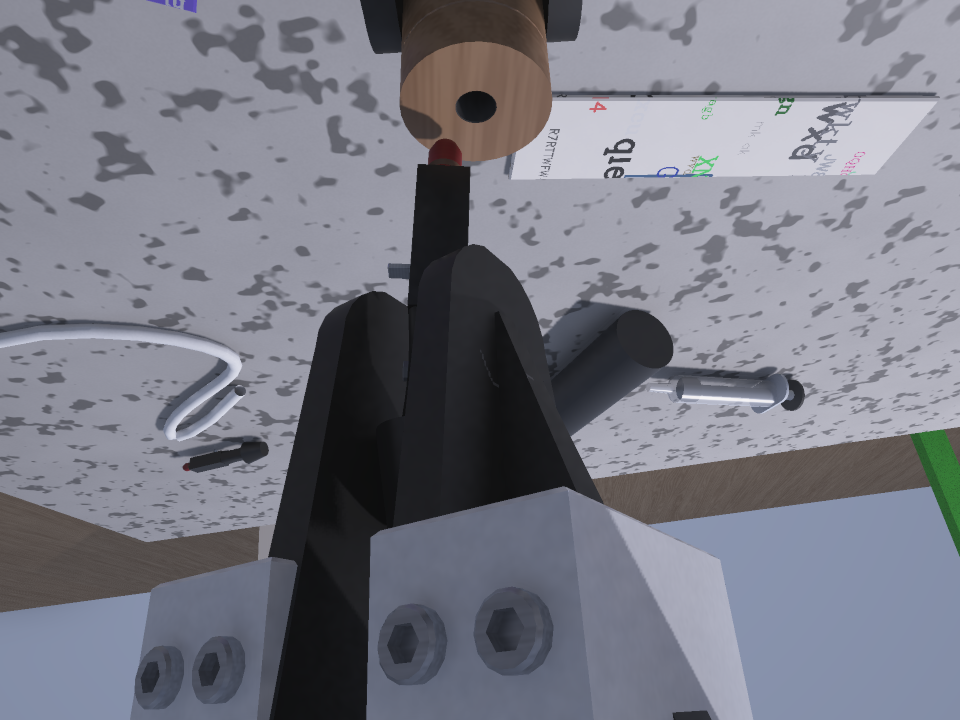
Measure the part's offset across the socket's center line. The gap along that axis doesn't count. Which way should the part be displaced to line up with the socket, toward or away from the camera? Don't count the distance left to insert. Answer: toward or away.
toward

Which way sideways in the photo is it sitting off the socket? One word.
left

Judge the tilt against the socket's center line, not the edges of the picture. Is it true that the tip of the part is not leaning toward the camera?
No

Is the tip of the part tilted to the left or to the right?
The tip is tilted to the right.
